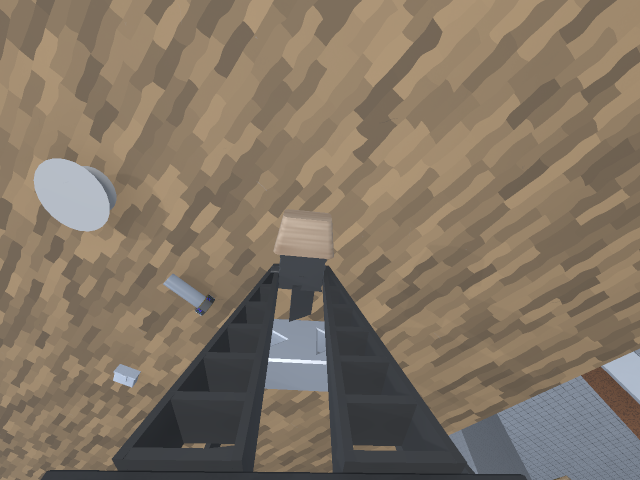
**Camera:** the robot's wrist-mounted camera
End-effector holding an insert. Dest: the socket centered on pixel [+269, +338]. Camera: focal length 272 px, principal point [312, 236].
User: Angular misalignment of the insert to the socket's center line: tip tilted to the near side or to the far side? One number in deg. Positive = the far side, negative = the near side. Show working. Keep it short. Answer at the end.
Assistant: Tip at [296, 313]
50 mm back along its center line: [304, 242]
If it were straight, that would be at [298, 245]
The difference has a component of 2.6 px to the far side
At about 1.01 px/mm, that's 2.6 / 1.01 = 2.6 mm
Its rear end leans asin(2.6 / 50) = 3° that way, so its tip points to the near side
Answer: -3
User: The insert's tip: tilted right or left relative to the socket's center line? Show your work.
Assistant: Tip at [296, 313]
50 mm back along its center line: [304, 242]
If it were straight, that would be at [298, 245]
The difference has a component of 6.3 px right
At about 1.89 px/mm, that's 6.3 / 1.89 = 3.3 mm
Its rear end leans asin(3.3 / 50) = 4° that way, so its tip points left
Answer: left
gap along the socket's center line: 22.7 mm
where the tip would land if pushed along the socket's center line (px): [296, 338]
